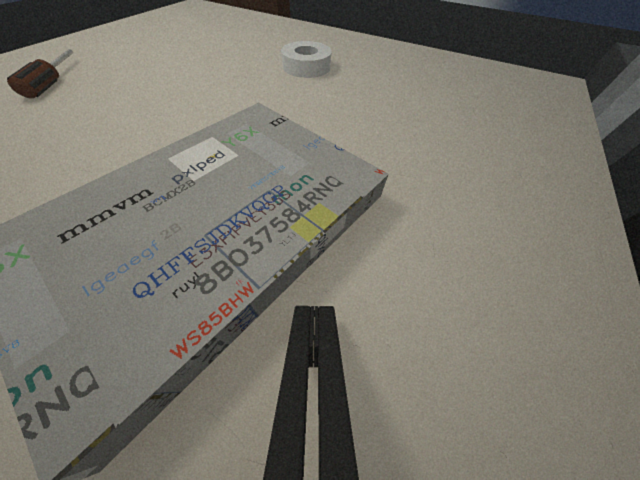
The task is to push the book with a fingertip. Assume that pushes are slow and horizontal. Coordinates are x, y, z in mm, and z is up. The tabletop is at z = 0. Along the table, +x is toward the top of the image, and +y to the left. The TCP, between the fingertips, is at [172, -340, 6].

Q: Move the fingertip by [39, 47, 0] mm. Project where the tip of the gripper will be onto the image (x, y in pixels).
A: [243, 254]

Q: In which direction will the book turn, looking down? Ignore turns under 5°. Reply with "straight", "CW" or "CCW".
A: straight
